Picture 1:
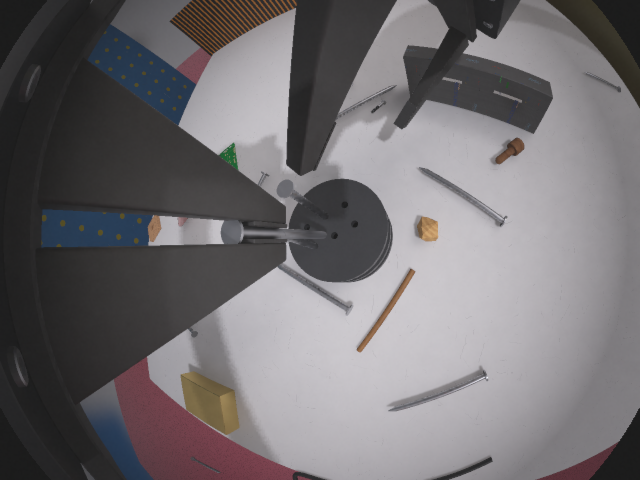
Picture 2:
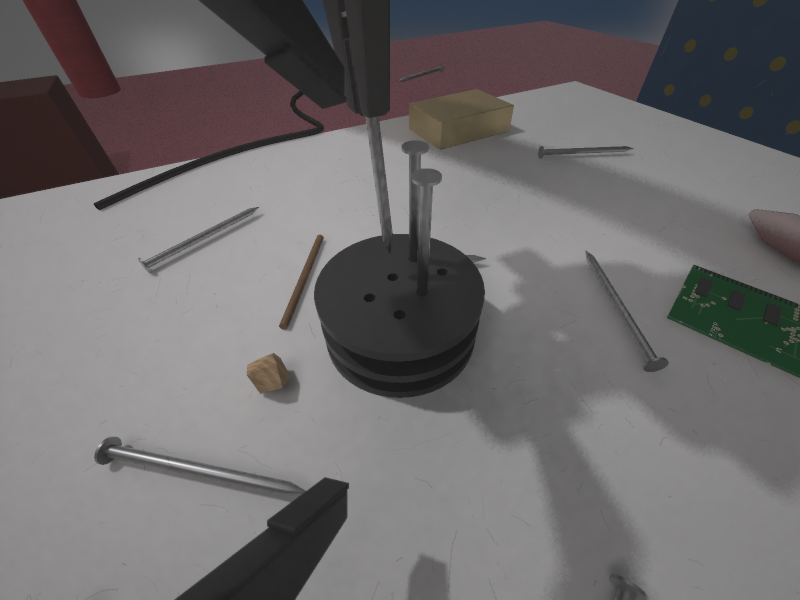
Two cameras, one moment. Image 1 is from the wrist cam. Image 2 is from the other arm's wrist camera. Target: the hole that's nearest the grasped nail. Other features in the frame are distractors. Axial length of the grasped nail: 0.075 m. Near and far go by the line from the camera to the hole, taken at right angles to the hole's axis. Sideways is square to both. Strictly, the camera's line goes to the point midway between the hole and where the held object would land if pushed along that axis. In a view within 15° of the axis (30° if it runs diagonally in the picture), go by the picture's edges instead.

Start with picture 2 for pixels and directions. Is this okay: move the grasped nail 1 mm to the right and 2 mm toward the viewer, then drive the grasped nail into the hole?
No. Swing the grasped nail's tail end 4 deg to the right and 10 deg toward the viewer, pivoting on its tip. Then make that move, and guide it straight in.
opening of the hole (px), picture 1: (334, 235)
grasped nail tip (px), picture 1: (327, 235)
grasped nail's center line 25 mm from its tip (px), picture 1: (307, 234)
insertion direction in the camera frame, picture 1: [0.41, 0.18, 0.89]
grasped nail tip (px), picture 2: (389, 253)
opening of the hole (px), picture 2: (392, 277)
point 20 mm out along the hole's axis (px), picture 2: (391, 238)
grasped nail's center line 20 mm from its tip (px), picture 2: (383, 204)
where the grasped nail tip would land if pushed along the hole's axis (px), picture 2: (390, 274)
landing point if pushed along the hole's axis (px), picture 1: (334, 238)
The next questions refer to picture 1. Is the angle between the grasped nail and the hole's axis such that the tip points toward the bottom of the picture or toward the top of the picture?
up
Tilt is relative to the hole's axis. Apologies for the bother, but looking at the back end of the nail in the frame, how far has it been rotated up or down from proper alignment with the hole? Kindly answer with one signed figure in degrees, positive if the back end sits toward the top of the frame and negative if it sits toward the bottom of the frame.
-9°
